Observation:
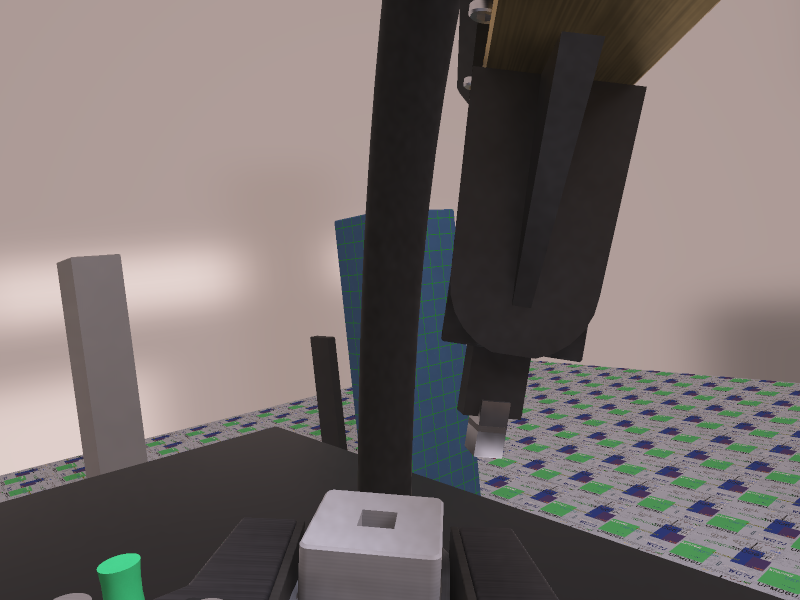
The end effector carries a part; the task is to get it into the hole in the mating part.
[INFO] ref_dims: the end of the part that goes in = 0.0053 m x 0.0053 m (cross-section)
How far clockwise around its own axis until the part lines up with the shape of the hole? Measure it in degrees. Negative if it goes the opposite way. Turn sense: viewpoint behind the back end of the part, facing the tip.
17
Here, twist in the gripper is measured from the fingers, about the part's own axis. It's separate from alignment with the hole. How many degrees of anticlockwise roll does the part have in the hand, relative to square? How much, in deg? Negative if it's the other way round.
17
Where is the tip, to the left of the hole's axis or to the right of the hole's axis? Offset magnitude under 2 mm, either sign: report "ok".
Right
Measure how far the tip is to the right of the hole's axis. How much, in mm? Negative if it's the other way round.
16.4
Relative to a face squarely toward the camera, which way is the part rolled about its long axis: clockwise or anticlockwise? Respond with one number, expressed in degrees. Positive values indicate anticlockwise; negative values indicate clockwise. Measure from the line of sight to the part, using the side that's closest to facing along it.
23
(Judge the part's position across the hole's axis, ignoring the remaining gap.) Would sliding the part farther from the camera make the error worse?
Yes
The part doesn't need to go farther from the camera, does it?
No, it doesn't.
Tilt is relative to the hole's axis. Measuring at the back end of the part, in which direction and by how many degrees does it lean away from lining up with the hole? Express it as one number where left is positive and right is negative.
-5°
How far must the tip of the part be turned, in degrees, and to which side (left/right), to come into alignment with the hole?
5 degrees, right
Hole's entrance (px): (377, 518)
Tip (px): (482, 452)
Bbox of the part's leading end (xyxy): [464, 446, 501, 458]
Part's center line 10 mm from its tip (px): (491, 398)
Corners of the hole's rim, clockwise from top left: (362, 509), (397, 512), (394, 528), (356, 525)
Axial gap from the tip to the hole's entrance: 4.8 mm
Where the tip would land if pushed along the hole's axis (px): (481, 478)
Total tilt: 6°
